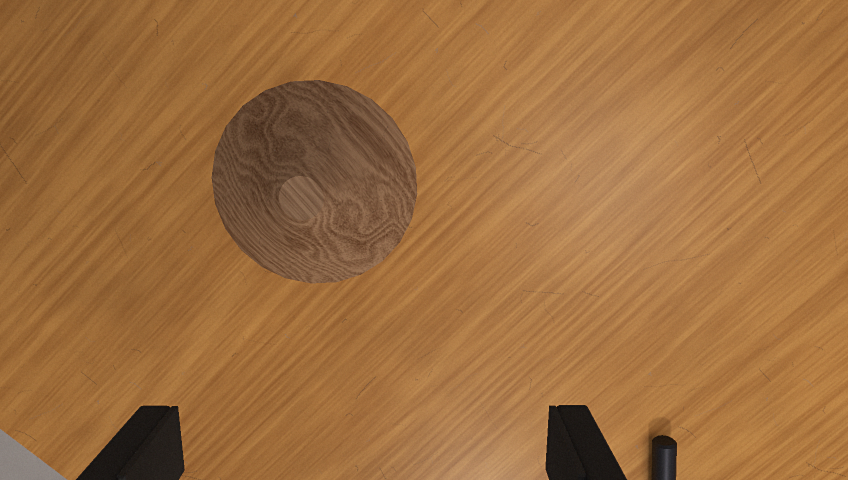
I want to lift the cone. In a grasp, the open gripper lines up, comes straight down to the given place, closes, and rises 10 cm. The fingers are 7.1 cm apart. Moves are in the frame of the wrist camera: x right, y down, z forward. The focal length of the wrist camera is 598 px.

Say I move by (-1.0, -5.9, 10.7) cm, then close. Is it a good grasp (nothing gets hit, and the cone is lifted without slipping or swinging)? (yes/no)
no

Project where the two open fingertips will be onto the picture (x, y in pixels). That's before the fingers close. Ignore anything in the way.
(270, 183) and (460, 184)

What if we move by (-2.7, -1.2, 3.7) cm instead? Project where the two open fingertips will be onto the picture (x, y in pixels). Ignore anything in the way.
(137, 342) and (414, 342)

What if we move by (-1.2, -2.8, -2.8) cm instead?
(25, 309) and (504, 309)

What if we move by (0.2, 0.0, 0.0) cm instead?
(193, 438) and (558, 437)
